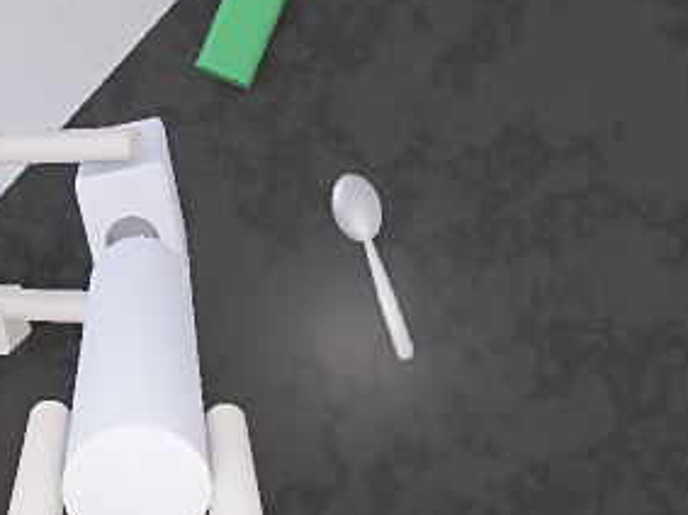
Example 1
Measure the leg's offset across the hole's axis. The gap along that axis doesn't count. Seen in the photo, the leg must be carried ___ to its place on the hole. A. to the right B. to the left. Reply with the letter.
B

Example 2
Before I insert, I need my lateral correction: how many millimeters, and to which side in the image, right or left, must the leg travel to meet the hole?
2.5 mm, left

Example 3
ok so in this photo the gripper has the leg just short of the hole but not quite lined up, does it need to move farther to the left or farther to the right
farther to the left
